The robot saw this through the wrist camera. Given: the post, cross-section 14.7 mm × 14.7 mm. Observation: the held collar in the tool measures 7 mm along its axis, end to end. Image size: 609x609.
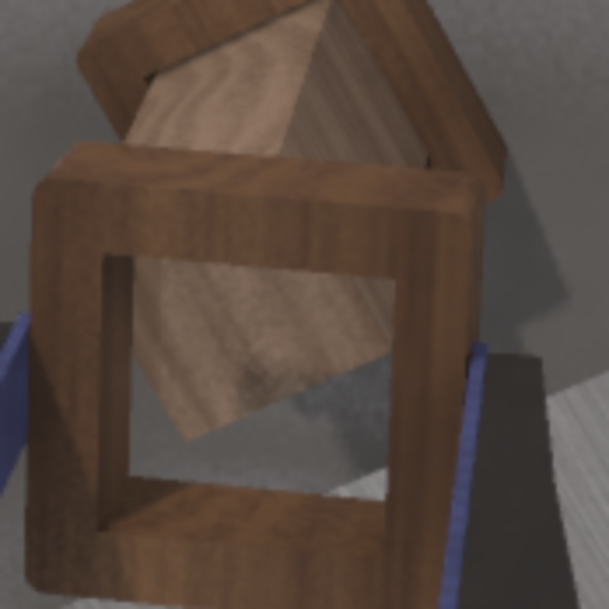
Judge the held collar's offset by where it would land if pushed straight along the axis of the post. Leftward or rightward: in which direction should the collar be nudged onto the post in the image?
Leftward

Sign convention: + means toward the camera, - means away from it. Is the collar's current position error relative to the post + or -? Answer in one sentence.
The error is +.

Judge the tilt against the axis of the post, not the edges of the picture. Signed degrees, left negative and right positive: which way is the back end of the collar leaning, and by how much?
-5°

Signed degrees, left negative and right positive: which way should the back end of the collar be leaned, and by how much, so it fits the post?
+5°

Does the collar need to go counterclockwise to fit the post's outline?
Yes

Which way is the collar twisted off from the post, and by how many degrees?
Clockwise, 30°

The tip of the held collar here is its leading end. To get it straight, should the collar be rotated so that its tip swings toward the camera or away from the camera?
Toward the camera

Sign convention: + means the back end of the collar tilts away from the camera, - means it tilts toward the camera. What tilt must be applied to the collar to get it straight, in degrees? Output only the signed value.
+5

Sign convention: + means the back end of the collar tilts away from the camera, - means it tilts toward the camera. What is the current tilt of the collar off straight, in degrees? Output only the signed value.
-5
